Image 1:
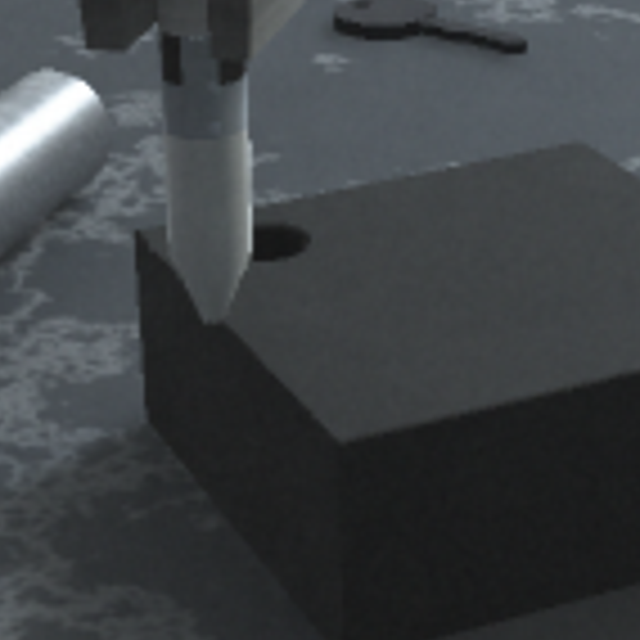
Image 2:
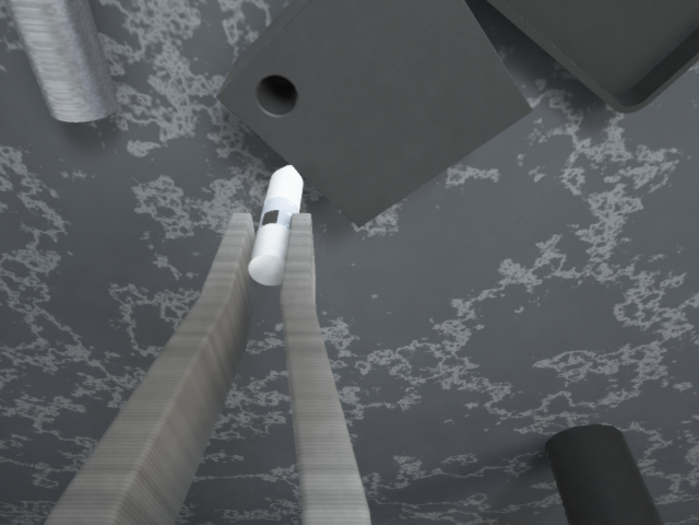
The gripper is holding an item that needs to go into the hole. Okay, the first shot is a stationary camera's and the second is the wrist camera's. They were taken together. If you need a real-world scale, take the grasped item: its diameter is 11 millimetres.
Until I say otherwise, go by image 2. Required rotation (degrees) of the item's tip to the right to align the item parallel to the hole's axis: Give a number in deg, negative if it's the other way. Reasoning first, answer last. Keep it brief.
Tip at [289, 168]
50 mm back along its center line: [271, 260]
If it were straight, that would be at [272, 265]
The difference has a component of 2.2 px to the left
At about 3.72 px/mm, that's 2.2 / 3.72 = 0.6 mm
Its tail end leans asin(0.6 / 50) = 1° that way, so its tip points to the right
Answer: -1

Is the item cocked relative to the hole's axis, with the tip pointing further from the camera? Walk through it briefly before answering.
If it were straight, the item would be seen about 32° from end-on
It's seen about 30° from end-on
Its tail end leans 32 - 30 = 2° nearer to the camera, so its tip points further from the camera
Answer: Yes

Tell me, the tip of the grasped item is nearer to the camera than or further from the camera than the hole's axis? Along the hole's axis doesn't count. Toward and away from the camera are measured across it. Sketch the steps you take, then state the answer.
Image 2: tip at [289, 168], hole at [276, 96]
Image 1: tip at [213, 319], hole at [262, 241]
Let g be the gap along the axis, d the offset away from image 2's camera, and s the offset to the right in image 2
s ≈ 9.2 mm
In image 2 it looks 21.4 mm out along the axis: 0.42 g + 0.91 d - 0.06 s = 21.4
In image 1 it looks -9.9 mm out along the axis: 0.91 g - 0.33 d - 0.24 s = -9.9
Solving: g = 0.3 mm, d = 24.0 mm
Answer: Further

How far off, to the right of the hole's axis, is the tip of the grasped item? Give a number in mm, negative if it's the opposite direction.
9.2

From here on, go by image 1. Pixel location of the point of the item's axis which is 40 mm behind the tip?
[201, 28]

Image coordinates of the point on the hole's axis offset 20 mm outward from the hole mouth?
[255, 109]

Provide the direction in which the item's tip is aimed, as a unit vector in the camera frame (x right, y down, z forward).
[0.04, 0.95, 0.30]

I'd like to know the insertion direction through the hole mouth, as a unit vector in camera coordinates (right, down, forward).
[0.06, 0.94, 0.34]

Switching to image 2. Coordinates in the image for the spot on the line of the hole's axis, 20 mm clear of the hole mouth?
[268, 126]

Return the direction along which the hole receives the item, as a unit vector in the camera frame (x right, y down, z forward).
[0.00, -0.68, 0.73]

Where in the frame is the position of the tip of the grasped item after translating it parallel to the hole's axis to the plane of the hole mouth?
[289, 168]

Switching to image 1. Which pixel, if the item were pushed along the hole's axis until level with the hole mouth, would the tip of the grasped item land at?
[213, 320]
